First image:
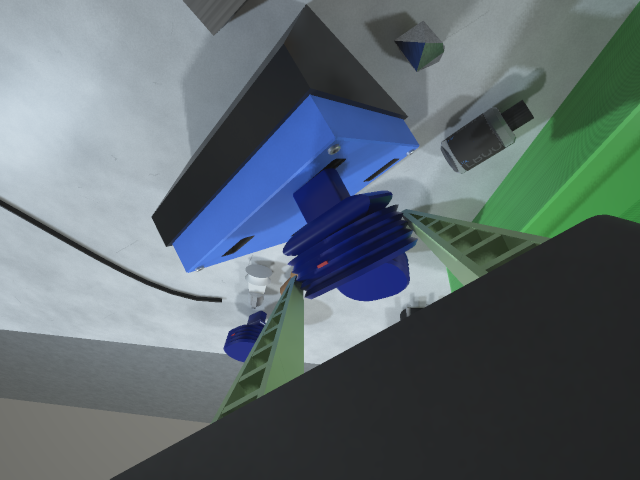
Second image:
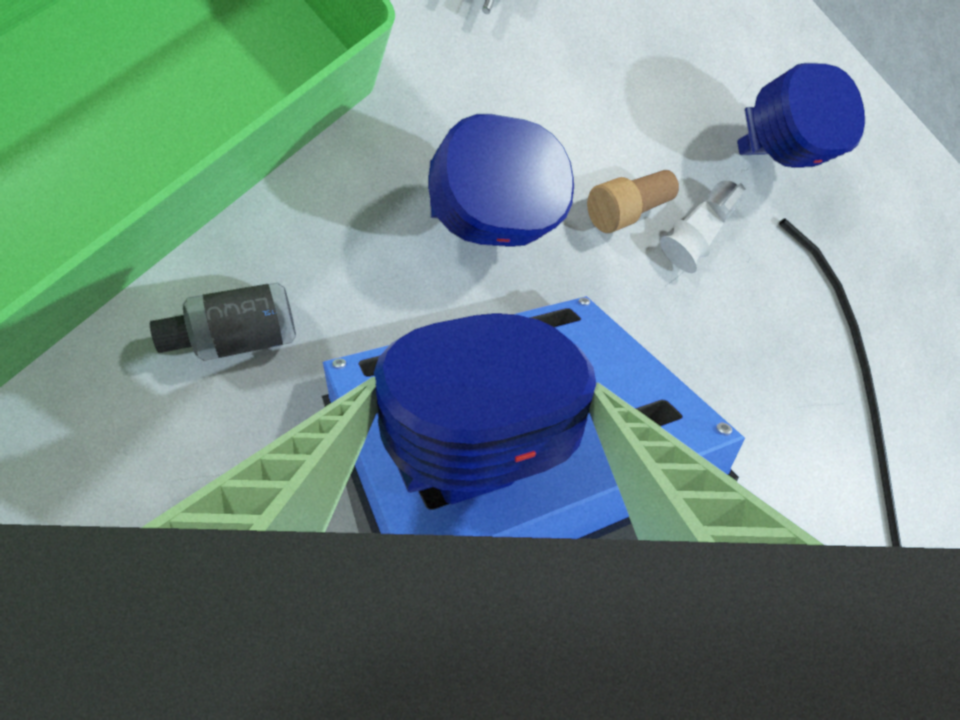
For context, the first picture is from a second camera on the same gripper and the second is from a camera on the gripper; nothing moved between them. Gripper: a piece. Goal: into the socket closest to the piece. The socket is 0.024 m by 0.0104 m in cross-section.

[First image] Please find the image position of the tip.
(313, 181)
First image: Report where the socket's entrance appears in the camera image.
(322, 174)
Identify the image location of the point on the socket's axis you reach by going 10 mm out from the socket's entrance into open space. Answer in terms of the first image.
(333, 192)
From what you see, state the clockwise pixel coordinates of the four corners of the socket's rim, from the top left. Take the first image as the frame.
(299, 189), (334, 159), (346, 159), (312, 187)
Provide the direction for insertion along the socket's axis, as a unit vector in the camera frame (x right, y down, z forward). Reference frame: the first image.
[-0.49, -0.87, 0.13]
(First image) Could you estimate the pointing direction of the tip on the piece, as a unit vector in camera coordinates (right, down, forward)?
[-0.46, -0.88, 0.11]
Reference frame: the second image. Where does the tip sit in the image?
(476, 483)
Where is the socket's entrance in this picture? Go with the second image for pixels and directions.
(458, 484)
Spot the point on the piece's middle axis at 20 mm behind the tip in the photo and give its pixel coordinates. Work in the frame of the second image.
(480, 439)
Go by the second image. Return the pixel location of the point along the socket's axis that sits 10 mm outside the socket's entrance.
(458, 463)
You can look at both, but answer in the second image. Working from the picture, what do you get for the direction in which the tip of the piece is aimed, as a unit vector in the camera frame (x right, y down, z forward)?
[-0.06, 0.78, 0.62]
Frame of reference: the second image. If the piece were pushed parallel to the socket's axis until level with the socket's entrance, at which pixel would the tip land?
(476, 484)
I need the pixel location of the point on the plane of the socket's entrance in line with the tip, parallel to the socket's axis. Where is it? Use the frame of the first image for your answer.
(312, 180)
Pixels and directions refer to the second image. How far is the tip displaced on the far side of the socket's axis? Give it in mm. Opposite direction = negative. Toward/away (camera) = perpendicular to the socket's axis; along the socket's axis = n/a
0.2
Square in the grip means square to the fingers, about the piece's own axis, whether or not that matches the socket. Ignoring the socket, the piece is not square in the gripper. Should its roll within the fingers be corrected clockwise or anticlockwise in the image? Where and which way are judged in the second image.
Clockwise
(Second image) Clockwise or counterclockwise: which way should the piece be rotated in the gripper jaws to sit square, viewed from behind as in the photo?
Clockwise
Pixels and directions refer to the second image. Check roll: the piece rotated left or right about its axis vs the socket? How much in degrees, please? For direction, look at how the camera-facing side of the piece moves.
1° left
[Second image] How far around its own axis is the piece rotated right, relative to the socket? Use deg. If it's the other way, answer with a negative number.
-1
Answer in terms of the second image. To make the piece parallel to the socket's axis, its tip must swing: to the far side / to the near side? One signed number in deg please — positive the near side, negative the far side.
-1
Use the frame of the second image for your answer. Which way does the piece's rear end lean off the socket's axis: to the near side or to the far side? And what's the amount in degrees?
1° to the far side
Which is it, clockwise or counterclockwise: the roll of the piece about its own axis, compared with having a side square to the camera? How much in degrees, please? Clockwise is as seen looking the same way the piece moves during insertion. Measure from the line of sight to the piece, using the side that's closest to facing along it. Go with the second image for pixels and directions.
28° counterclockwise
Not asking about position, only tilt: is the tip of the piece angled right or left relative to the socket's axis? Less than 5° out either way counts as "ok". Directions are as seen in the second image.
ok
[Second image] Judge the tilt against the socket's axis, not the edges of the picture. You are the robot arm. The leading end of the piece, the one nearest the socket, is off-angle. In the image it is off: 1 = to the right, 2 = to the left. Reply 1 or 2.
2
